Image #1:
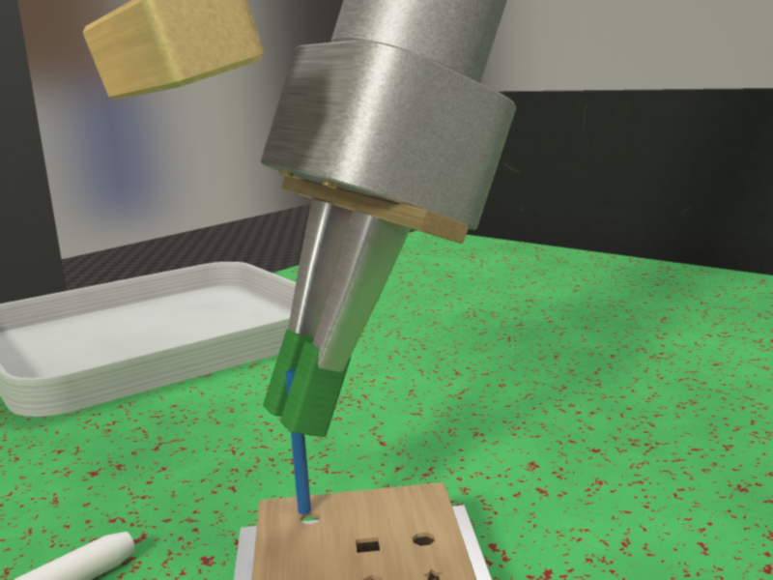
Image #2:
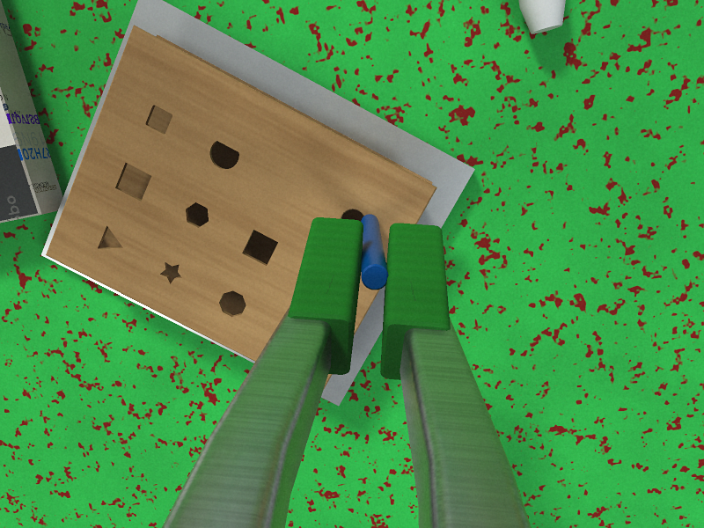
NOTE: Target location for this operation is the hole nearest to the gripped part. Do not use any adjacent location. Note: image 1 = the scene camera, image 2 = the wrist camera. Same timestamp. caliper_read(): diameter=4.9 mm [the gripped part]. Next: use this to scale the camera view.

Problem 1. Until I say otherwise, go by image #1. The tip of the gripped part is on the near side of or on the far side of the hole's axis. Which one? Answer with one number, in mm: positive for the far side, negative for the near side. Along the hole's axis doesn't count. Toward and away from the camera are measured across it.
+4
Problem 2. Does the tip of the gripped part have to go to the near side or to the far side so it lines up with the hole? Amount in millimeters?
4 mm to the near side
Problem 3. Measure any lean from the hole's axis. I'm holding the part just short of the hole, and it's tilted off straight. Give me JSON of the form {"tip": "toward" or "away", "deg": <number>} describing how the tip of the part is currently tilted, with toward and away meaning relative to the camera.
{"tip": "toward", "deg": 3}
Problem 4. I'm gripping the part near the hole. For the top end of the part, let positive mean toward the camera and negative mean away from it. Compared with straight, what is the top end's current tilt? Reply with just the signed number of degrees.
-3
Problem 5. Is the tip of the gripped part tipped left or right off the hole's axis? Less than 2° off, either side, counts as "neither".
neither
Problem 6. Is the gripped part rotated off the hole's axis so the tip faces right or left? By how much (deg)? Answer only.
0°
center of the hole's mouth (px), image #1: (310, 518)
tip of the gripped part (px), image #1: (304, 511)
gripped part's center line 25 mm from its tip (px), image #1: (298, 446)
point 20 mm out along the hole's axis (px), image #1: (306, 467)
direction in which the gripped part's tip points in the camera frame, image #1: [0.06, 0.97, 0.23]
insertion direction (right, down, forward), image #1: [0.05, 0.96, 0.28]
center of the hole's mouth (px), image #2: (352, 221)
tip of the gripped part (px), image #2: (369, 222)
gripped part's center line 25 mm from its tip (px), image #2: (371, 243)
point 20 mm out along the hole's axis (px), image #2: (347, 235)
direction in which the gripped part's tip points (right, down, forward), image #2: [0.02, -0.26, 0.97]
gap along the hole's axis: 0 mm
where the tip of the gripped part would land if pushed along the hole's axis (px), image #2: (369, 222)
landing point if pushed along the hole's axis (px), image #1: (304, 512)
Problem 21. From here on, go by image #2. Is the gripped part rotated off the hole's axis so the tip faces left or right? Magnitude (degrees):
3° left
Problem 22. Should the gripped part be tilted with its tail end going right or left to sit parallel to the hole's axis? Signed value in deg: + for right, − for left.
-3
